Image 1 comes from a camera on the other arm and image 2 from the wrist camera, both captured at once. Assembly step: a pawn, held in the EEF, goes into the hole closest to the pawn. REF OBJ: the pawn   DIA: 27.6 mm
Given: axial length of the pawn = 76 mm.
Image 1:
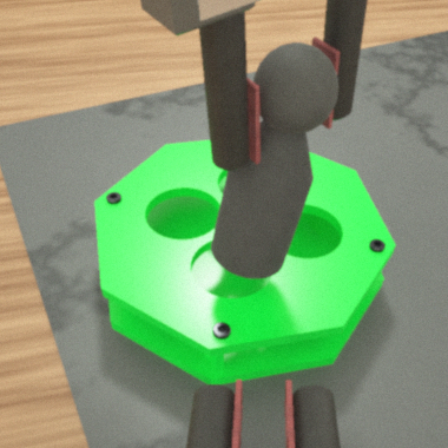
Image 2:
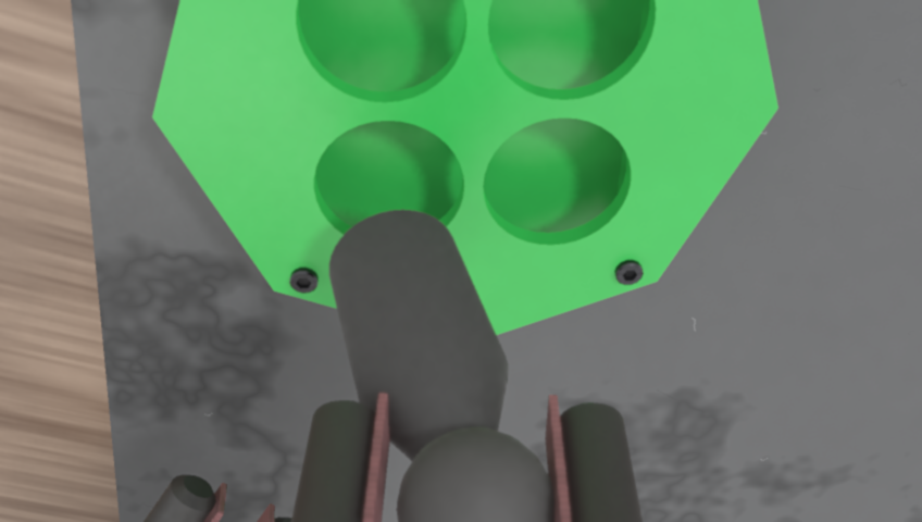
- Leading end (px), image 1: (247, 253)
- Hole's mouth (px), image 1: (231, 266)
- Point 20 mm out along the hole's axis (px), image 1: (232, 229)
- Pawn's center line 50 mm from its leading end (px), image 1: (282, 132)
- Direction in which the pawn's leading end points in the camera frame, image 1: [-0.23, 0.69, 0.68]
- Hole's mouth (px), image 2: (389, 187)
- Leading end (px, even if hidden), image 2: (393, 262)
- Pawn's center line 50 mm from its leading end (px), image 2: (453, 441)
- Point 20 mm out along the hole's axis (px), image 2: (388, 240)
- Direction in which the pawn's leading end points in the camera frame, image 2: [-0.26, -0.60, 0.76]
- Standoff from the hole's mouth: 15.0 mm
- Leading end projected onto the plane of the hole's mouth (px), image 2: (393, 222)
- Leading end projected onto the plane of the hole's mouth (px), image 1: (246, 280)
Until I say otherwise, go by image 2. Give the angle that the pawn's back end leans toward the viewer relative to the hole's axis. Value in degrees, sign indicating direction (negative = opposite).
-1
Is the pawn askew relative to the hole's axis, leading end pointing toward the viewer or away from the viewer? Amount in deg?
Toward, 1 degree
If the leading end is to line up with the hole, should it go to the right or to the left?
Left
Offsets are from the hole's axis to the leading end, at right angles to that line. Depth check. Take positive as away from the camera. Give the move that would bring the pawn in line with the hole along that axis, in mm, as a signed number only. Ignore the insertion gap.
-9.2
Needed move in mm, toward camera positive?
9.2 mm
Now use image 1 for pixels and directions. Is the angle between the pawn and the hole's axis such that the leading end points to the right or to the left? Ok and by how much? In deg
Left, 11 degrees
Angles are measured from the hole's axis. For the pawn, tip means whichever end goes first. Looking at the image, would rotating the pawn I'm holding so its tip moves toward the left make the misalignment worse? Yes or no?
Yes
